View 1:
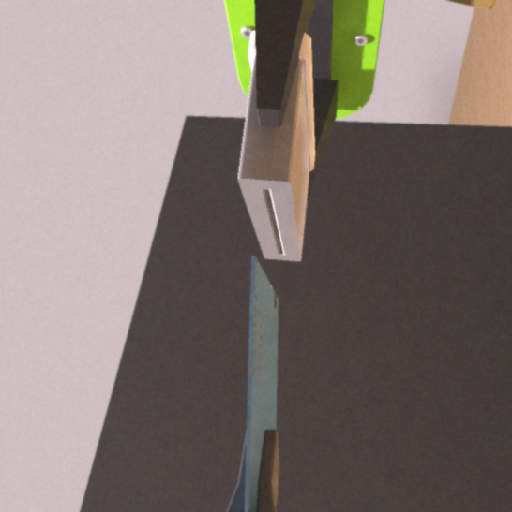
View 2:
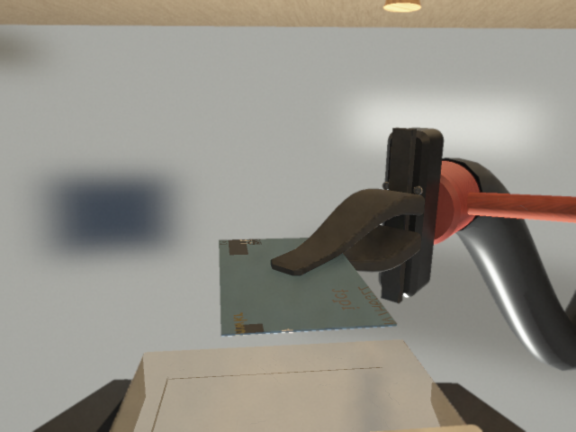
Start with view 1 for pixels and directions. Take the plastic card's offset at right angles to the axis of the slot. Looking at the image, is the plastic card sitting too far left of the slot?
Yes
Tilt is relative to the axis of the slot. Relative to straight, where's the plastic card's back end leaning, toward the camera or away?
It's leaning away from the camera.
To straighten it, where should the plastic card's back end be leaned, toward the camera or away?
It should be leaned toward the camera.
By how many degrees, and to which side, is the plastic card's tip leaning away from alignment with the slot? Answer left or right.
5 degrees, left
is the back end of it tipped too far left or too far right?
right
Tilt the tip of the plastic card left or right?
Right
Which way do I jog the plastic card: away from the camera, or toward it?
away
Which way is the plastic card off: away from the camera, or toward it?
toward
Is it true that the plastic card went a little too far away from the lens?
No
